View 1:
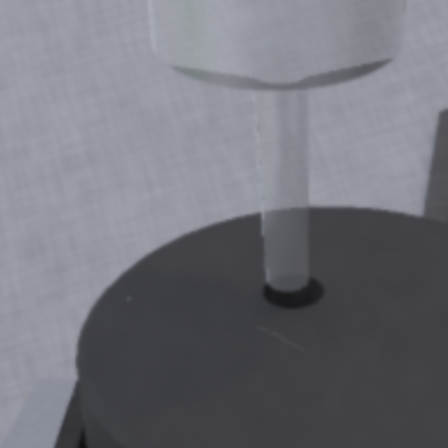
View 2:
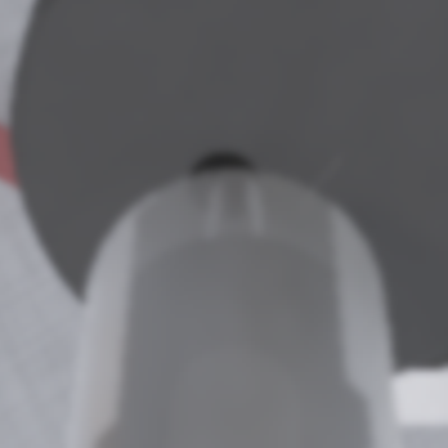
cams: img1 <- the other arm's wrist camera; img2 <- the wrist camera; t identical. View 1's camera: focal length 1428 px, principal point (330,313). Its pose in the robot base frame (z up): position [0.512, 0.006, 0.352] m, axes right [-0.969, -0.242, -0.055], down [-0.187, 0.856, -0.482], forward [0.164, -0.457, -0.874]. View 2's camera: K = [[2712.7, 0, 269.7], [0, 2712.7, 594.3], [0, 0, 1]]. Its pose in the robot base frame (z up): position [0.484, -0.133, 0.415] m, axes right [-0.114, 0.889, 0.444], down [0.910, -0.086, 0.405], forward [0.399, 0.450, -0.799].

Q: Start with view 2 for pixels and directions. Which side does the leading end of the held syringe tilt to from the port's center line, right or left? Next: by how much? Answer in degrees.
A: left, 1 degree

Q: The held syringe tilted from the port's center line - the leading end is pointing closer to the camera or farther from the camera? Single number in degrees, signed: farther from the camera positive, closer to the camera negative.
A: 0

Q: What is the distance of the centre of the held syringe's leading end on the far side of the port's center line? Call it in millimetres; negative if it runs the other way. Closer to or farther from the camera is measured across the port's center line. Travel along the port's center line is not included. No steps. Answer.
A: +0.3
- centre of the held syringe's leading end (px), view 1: (287,279)
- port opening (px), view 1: (293,291)
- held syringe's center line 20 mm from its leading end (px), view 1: (280,52)
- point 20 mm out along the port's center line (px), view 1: (287,67)
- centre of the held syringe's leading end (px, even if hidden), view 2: (235,197)
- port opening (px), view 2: (224,185)
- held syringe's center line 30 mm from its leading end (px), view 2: (235,364)
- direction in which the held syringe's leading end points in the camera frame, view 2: [-0.01, -0.46, 0.89]
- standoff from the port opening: 1.7 mm
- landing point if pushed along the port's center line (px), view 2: (235,190)
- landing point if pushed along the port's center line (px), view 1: (288,296)
